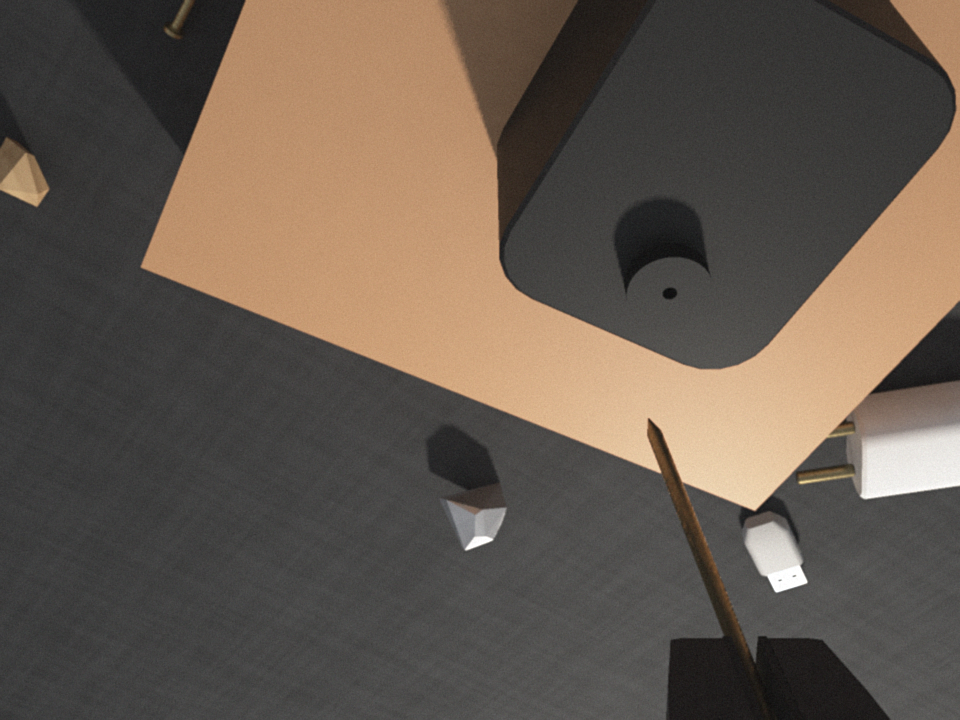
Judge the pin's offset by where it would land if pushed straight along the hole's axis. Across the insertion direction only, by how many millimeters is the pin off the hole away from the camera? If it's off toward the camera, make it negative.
-3.7 mm

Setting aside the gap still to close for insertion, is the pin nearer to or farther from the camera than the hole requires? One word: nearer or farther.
nearer

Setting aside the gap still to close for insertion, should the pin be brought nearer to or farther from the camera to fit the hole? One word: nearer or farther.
farther

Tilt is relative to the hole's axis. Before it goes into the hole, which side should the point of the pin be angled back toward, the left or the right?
It should be angled back toward the right.

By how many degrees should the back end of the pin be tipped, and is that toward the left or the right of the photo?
8°, toward the left.

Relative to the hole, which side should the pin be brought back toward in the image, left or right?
Right

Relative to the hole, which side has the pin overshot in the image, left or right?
Left

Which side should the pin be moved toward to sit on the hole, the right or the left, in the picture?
right
